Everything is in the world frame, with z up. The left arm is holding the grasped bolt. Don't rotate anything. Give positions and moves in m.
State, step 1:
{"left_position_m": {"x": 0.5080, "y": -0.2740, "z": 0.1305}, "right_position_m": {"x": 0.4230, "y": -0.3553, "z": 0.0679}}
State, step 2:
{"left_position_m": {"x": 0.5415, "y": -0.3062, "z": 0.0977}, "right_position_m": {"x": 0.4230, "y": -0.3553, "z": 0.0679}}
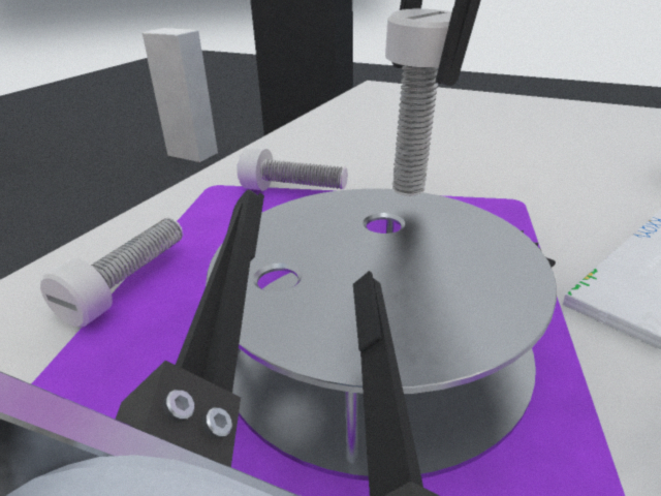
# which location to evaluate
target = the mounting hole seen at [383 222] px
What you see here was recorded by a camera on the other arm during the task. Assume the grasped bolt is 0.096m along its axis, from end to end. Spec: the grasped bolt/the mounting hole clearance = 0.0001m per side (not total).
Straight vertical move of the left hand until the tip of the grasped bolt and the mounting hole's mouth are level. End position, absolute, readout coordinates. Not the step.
{"x": 0.5415, "y": -0.3062, "z": 0.0866}
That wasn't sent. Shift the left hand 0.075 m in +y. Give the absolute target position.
{"x": 0.5415, "y": -0.2312, "z": 0.0977}
